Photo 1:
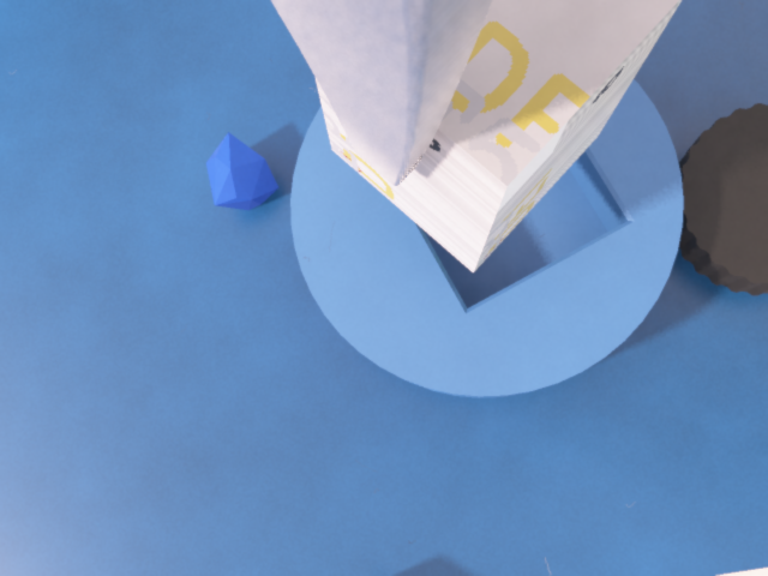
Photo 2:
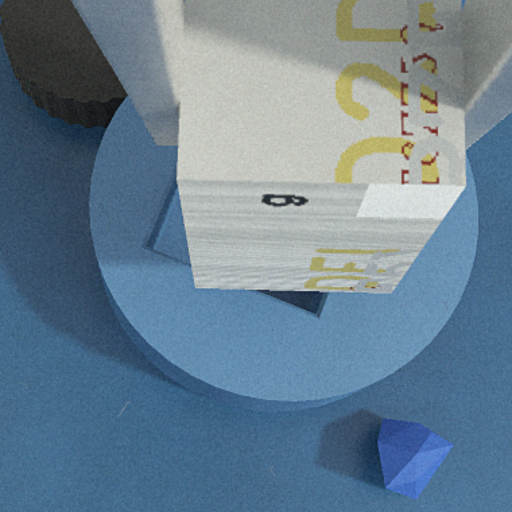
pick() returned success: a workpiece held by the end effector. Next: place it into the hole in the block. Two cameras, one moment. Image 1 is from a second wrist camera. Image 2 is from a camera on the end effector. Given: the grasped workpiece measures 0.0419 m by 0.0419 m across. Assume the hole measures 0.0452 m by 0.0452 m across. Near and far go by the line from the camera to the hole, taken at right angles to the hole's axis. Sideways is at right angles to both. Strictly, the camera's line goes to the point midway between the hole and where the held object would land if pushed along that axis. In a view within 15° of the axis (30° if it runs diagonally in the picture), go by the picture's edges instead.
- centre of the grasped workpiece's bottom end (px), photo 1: (464, 143)
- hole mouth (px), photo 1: (502, 187)
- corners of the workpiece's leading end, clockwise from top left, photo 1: (456, 21), (597, 136), (473, 272), (332, 149)
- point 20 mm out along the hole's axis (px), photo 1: (505, 163)
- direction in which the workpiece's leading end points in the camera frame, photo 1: [0.02, 0.20, 0.98]
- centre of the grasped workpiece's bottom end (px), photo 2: (294, 198)
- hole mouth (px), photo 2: (264, 198)
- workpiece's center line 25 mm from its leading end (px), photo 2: (303, 148)
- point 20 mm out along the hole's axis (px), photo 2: (275, 167)
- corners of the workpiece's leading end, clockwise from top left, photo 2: (202, 107), (390, 111), (391, 293), (195, 288)
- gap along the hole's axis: 25.4 mm
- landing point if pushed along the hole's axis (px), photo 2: (277, 233)
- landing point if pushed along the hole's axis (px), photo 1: (465, 175)
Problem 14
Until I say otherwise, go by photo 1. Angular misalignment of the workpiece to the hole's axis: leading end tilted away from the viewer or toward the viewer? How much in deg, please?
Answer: 3 deg toward
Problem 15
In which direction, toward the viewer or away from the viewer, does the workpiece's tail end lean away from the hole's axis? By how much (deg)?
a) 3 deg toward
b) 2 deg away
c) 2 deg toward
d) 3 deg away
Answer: d
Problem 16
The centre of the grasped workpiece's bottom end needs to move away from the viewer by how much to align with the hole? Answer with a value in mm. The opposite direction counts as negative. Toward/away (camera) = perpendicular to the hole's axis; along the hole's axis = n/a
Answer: -2.8
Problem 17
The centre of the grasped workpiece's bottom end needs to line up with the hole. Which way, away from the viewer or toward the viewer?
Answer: toward
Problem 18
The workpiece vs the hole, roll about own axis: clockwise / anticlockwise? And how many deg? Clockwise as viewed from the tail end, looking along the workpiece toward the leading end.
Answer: 19 deg anticlockwise
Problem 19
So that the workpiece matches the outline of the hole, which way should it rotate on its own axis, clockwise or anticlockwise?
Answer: clockwise
